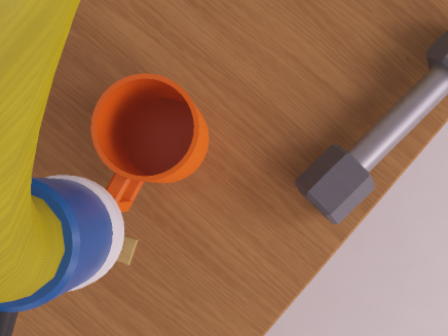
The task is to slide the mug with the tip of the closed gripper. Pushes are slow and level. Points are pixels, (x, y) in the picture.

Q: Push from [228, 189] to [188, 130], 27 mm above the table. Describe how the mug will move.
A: It slides, and turns counterclockwise by about 40° (seen from above).
